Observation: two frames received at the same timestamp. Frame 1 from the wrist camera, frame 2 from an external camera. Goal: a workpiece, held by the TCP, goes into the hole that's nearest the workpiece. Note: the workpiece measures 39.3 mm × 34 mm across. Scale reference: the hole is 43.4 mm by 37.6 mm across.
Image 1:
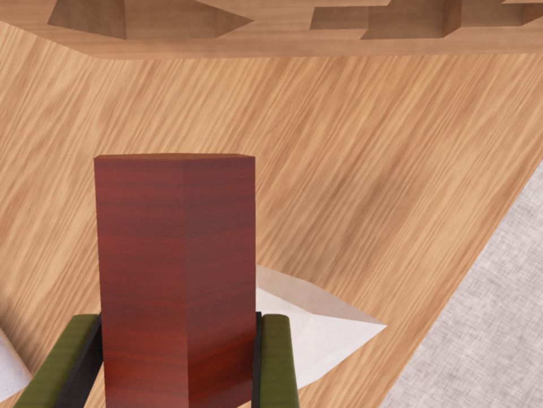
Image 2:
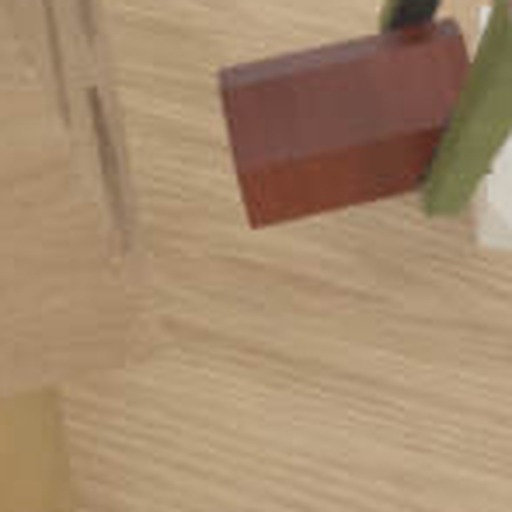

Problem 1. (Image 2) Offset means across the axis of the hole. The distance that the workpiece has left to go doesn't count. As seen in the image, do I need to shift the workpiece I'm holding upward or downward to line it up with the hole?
upward

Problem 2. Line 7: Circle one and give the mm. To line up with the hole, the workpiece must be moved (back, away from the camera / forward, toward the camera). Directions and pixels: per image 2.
Forward, toward the camera, 9 mm

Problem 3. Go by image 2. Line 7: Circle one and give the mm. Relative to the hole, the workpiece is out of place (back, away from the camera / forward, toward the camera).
Back, away from the camera, 9 mm
